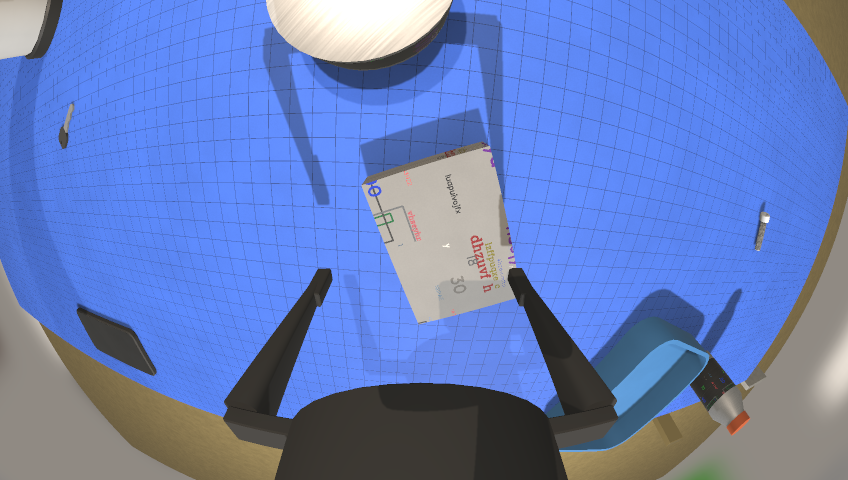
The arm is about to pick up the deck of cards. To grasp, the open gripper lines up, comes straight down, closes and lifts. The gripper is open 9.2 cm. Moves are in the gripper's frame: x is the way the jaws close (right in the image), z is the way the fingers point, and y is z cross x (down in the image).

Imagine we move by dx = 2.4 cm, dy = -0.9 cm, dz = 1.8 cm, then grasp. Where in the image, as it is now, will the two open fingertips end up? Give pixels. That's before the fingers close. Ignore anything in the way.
(379, 243) and (540, 243)

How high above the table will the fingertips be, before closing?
1.5 cm

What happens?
It's held firmly, and lifts cleanly.

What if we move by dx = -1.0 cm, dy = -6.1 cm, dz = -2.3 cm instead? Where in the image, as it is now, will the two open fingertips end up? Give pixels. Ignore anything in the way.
(277, 169) and (517, 166)

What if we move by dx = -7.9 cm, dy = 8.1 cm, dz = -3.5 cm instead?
(233, 400) and (364, 419)
